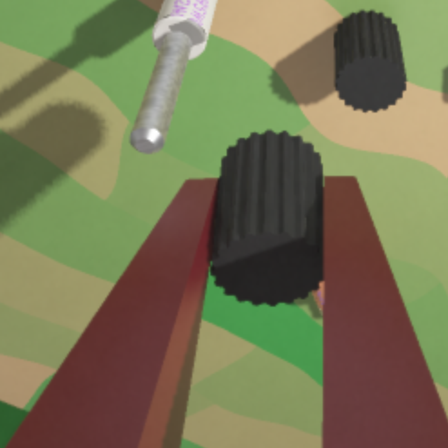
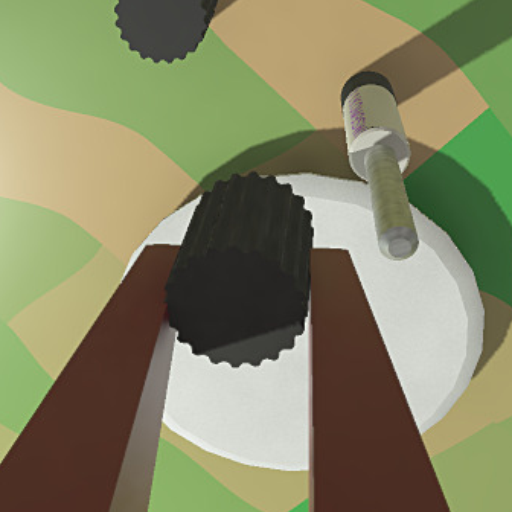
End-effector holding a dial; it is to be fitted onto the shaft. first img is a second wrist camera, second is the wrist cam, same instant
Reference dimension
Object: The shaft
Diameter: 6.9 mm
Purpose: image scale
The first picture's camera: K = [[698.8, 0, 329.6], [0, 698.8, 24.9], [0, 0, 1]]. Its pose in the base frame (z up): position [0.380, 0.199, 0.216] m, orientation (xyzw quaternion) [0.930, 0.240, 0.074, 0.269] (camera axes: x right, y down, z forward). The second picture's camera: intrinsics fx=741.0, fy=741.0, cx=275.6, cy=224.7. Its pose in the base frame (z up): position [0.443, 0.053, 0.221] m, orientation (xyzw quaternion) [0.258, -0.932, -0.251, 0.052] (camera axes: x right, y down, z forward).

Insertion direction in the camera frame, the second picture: [0.03, -0.49, 0.87]
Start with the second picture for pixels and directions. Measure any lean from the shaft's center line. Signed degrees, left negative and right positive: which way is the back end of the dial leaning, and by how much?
-3°
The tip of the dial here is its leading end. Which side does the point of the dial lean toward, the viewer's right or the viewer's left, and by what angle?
The viewer's right, 3°
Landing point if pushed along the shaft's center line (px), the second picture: [254, 221]
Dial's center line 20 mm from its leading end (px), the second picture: [238, 294]
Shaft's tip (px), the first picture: [145, 146]
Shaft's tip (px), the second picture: [399, 248]
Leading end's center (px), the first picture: [271, 167]
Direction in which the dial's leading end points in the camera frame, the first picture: [-0.06, -0.56, 0.83]
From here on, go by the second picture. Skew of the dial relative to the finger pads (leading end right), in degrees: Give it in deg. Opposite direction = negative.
3
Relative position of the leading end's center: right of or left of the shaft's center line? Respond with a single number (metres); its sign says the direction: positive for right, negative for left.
-0.024
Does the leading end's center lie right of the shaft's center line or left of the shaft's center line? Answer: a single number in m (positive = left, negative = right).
0.024
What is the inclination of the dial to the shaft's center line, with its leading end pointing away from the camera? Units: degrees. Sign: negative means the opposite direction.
2
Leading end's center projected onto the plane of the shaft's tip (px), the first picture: [272, 161]
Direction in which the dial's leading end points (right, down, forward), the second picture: [0.08, -0.47, 0.88]
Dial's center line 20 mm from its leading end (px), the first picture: [270, 251]
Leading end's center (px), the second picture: [253, 227]
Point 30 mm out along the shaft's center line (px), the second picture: [424, 365]
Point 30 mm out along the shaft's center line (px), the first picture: [104, 274]
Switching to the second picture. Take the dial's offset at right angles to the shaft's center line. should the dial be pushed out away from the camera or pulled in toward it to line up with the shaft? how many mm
pushed out away from the camera, 7 mm
